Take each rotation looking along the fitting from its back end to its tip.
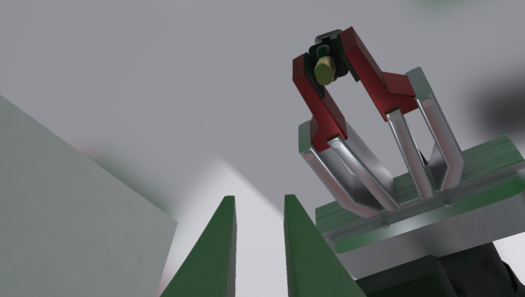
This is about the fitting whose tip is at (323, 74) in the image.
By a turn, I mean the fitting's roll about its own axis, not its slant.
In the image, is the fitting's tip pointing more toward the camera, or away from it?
Toward
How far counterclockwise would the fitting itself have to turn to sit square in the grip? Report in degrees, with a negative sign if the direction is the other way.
-12
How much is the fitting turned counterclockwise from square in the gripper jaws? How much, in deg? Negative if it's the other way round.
12
